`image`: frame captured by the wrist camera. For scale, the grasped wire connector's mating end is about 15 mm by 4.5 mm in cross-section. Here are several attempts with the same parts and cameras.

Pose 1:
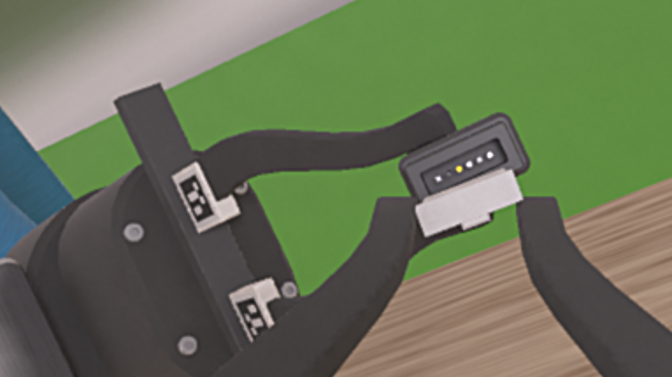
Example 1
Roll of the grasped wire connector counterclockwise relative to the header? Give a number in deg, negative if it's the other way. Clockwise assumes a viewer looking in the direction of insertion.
-4
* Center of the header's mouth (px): (464, 167)
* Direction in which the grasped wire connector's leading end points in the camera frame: [0.02, -0.04, 1.00]

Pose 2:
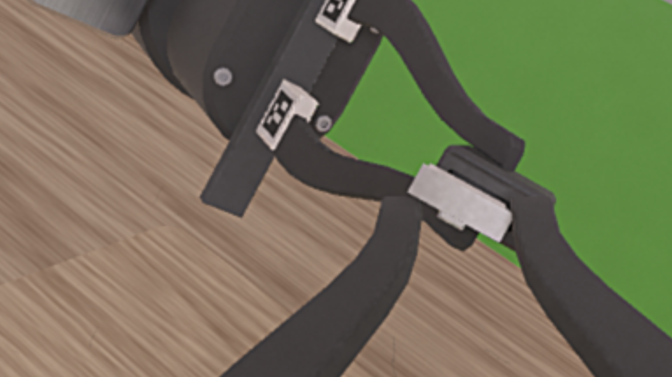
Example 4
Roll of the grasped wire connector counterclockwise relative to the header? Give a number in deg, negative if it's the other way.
0
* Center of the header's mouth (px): (480, 200)
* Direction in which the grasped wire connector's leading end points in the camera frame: [0.02, -0.04, 1.00]
